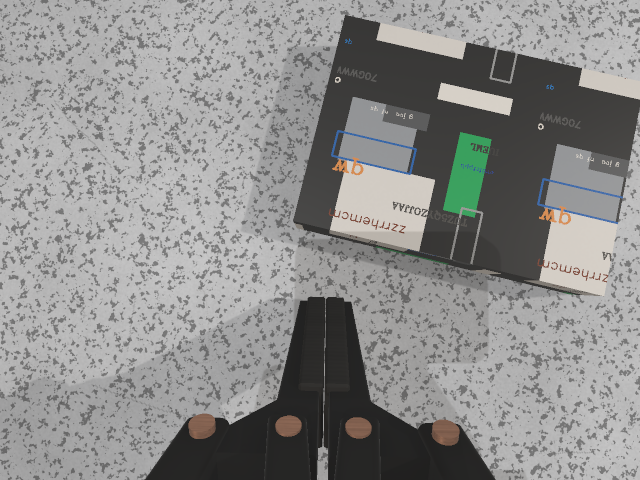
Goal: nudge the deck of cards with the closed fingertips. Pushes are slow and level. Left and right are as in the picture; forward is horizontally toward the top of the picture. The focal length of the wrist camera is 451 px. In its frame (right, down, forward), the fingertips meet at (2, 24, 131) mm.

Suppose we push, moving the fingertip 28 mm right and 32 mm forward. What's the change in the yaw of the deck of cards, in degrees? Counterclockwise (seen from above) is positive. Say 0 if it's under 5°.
0

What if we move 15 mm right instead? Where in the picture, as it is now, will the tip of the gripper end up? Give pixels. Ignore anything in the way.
(375, 322)

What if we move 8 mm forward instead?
(325, 294)
